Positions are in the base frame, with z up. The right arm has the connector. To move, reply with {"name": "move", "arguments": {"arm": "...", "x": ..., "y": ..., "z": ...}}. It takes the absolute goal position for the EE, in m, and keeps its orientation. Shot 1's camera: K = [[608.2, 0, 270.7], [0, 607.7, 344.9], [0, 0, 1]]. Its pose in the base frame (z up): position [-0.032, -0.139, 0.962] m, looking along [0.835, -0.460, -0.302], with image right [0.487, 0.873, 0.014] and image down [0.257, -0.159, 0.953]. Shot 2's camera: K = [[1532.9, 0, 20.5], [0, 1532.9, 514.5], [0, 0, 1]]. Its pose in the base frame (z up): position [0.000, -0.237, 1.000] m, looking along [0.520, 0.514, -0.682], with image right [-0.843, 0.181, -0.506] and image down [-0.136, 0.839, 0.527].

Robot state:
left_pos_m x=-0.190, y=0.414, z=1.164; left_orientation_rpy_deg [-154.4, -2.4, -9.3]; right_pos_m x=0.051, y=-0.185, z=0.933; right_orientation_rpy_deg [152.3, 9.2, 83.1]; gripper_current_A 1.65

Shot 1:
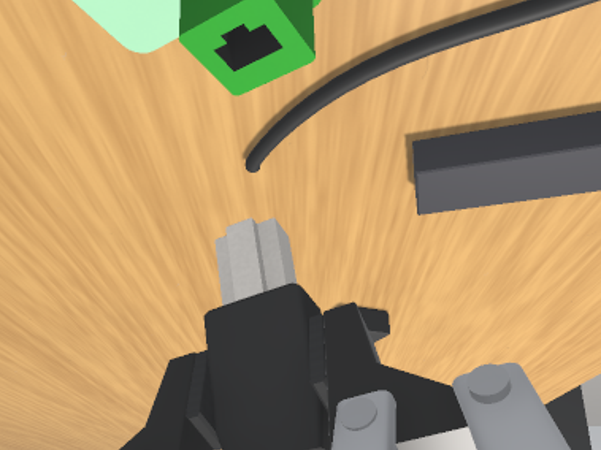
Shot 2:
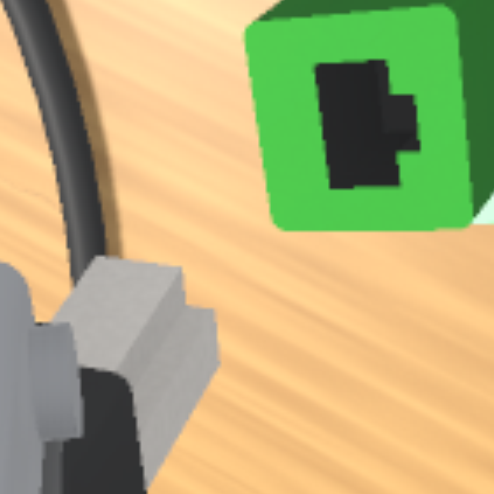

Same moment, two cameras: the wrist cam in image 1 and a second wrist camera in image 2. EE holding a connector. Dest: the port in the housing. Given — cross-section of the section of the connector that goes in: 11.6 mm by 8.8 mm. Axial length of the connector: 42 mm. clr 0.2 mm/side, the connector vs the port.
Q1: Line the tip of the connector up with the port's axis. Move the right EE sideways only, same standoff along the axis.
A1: {"name": "move", "arguments": {"arm": "right", "x": 0.050, "y": -0.185, "z": 0.933}}
